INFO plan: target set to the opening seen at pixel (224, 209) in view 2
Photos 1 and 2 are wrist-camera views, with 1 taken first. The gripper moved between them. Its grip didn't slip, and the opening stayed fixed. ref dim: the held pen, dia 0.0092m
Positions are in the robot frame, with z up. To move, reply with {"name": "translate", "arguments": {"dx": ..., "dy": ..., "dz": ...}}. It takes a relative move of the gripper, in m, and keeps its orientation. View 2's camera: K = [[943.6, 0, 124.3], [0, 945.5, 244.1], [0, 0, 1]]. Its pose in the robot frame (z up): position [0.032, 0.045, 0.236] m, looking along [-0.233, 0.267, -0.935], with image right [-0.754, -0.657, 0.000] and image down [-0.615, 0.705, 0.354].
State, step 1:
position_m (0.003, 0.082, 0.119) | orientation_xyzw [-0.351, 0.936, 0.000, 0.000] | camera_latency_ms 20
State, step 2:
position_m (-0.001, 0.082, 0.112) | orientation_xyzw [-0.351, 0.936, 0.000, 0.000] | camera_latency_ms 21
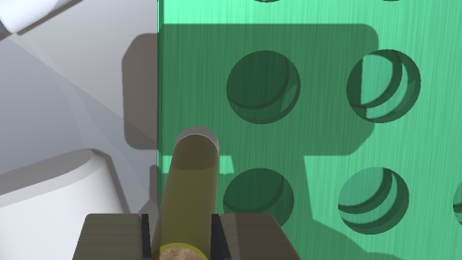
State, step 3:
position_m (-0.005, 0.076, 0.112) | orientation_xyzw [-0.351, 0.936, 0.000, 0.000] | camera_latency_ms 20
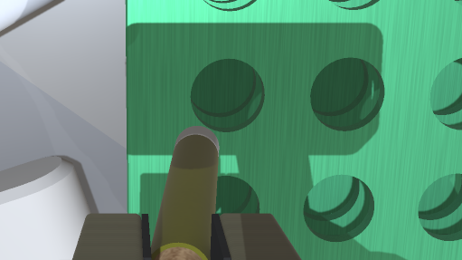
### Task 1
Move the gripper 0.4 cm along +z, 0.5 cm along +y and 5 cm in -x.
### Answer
{"name": "translate", "arguments": {"dx": -0.050, "dy": 0.005, "dz": 0.004}}

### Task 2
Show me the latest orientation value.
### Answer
[-0.351, 0.936, 0.000, 0.000]

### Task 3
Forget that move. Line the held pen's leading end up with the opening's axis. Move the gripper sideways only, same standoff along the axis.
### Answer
{"name": "translate", "arguments": {"dx": -0.018, "dy": 0.009, "dz": 0.000}}
